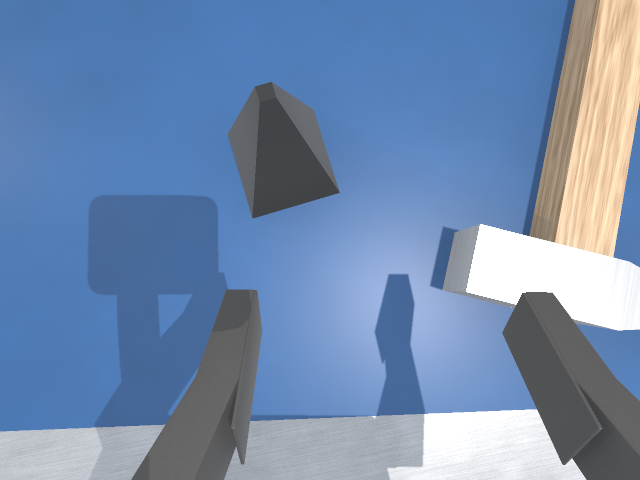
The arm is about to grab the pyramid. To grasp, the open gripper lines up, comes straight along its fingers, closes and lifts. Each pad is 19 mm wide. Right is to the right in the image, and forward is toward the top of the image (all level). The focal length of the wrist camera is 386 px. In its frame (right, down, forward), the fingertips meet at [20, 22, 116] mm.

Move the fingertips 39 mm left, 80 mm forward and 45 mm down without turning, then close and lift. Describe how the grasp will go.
It's held firmly, and lifts cleanly.

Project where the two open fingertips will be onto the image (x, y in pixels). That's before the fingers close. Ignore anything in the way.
[187, 117] and [361, 119]

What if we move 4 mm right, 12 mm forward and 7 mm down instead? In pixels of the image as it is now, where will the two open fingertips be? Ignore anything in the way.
[276, 270] and [512, 272]

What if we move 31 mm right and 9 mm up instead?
[365, 313] and [634, 315]

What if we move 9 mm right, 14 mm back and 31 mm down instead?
[293, 343] and [494, 344]

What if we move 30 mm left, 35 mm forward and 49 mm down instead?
[207, 220] and [381, 222]
